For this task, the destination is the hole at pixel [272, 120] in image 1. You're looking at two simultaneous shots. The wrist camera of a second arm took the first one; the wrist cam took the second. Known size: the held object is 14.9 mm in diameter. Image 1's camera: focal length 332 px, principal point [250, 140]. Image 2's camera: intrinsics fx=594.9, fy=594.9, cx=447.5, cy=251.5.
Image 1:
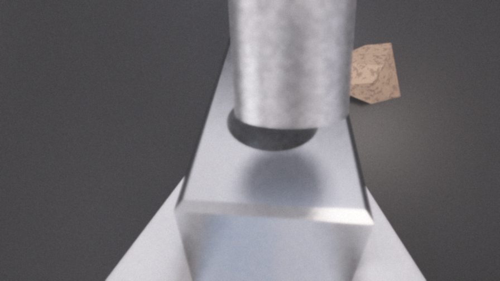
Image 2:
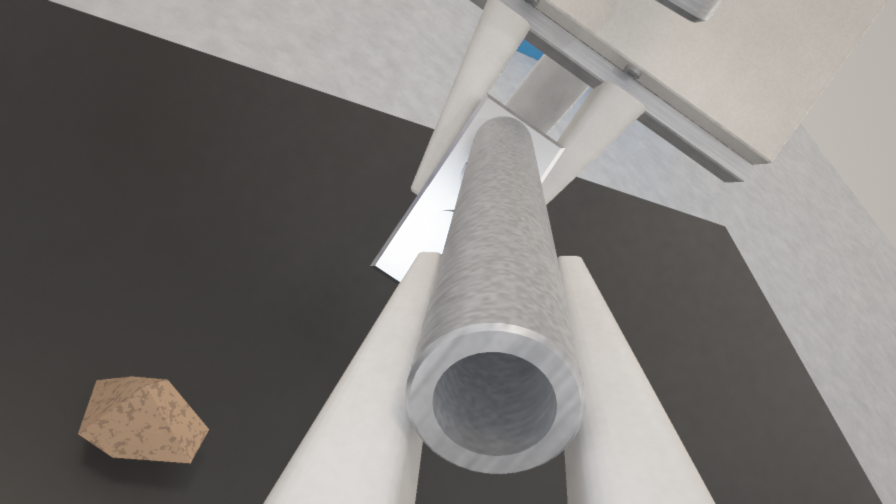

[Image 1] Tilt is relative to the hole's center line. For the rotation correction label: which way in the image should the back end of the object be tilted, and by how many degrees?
Right, 3°

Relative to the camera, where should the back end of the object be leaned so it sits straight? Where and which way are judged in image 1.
Toward the camera

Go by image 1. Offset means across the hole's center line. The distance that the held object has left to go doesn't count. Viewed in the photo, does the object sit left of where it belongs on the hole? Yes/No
No

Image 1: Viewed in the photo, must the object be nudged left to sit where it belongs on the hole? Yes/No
Yes

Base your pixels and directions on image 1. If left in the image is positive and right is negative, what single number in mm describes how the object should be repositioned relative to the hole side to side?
+3 mm

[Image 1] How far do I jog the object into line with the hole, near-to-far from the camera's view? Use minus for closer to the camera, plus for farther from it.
+8 mm

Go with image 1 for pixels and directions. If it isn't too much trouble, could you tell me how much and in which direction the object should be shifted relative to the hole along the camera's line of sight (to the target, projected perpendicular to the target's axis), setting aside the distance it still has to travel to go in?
8 mm away from the camera

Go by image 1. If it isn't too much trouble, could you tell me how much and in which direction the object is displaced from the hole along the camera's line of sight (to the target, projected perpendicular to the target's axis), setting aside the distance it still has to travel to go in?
8 mm toward the camera
